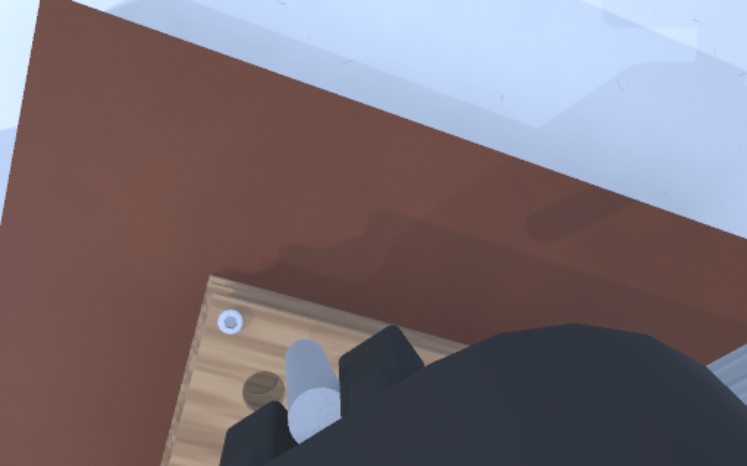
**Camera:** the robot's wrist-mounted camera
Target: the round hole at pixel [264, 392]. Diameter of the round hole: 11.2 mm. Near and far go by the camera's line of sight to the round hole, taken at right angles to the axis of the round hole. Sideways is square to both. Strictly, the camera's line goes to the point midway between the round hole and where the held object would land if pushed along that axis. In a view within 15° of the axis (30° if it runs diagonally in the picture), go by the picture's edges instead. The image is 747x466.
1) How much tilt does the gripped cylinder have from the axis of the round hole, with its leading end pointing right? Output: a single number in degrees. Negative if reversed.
+3
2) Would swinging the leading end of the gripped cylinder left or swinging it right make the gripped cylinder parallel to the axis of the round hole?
left
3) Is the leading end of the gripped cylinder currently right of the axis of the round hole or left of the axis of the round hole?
right
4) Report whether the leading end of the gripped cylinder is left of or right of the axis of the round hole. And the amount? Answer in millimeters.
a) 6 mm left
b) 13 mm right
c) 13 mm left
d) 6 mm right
b
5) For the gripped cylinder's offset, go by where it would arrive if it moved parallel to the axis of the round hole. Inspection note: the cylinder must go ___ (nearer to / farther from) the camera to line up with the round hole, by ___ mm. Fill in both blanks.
Farther from, 9 mm
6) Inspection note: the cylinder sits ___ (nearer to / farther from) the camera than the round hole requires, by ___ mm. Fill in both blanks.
Nearer to, 9 mm
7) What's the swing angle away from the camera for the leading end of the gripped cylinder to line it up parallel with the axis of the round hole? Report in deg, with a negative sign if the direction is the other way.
-10
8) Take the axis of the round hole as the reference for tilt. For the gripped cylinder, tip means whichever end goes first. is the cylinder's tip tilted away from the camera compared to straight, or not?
yes
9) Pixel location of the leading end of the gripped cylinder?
x=305, y=359
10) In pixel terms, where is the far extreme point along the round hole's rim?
x=273, y=410
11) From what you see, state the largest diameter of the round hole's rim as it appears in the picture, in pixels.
43 px
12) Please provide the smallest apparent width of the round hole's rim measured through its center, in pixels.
40 px
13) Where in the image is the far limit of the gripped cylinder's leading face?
x=313, y=377
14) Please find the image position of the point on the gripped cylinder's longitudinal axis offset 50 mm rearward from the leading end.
x=314, y=395
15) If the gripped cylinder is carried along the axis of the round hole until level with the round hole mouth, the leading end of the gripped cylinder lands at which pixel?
x=296, y=344
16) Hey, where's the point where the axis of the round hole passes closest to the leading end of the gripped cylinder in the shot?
x=270, y=411
